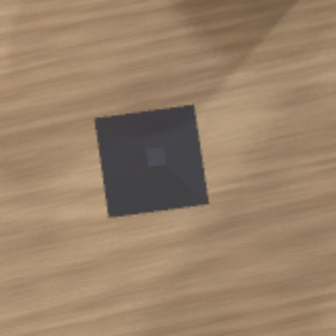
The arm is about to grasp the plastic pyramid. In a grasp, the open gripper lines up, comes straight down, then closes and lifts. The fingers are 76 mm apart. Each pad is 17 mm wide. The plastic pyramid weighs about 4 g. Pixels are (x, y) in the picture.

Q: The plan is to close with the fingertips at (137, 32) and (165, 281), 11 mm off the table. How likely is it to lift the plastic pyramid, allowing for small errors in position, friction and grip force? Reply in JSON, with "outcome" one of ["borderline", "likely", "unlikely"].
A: {"outcome": "unlikely"}
